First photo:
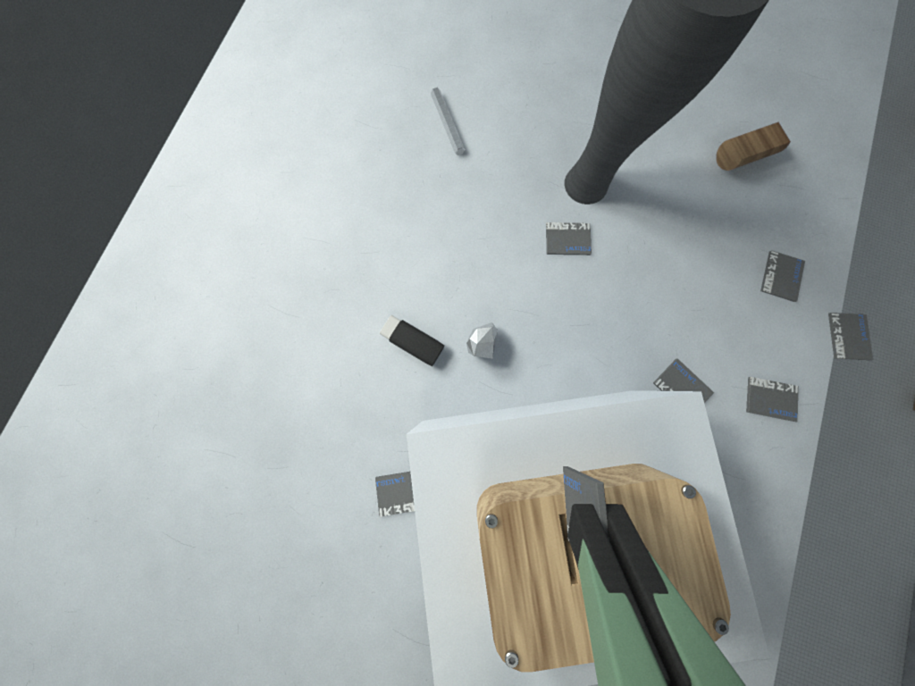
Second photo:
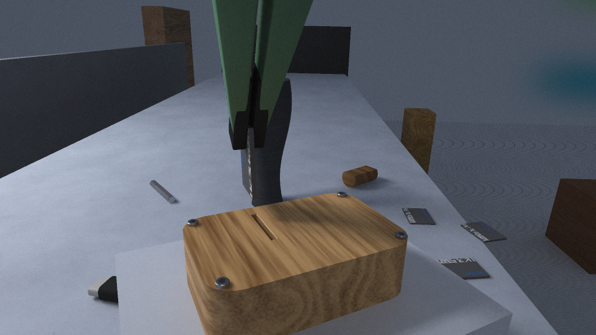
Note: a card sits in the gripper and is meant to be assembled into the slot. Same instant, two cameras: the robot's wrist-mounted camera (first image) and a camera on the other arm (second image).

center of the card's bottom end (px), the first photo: x=568, y=502
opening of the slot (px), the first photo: x=568, y=549
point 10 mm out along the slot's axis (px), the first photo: x=578, y=563
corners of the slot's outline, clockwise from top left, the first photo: x=559, y=515, x=565, y=514, x=578, y=584, x=572, y=585
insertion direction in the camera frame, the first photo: [0.01, 0.16, 0.99]
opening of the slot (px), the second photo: x=263, y=226
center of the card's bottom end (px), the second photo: x=249, y=191
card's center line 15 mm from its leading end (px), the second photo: x=247, y=160
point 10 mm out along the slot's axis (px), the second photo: x=263, y=205
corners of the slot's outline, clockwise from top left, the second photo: x=251, y=214, x=256, y=213, x=276, y=238, x=271, y=239
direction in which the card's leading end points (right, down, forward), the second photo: [0.02, 0.97, 0.26]
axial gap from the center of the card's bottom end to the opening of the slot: 9 mm
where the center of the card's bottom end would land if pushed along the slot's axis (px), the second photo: x=249, y=207
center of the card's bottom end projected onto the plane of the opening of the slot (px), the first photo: x=560, y=494
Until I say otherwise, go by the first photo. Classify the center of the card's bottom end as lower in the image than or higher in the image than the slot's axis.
higher
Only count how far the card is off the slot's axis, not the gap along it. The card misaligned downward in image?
No
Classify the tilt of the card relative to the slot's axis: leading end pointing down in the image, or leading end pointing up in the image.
down
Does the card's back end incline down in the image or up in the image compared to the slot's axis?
up
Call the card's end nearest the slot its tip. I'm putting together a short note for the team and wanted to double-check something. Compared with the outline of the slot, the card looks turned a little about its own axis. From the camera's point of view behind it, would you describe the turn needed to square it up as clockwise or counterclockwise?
Counterclockwise
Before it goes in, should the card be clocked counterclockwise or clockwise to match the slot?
counterclockwise
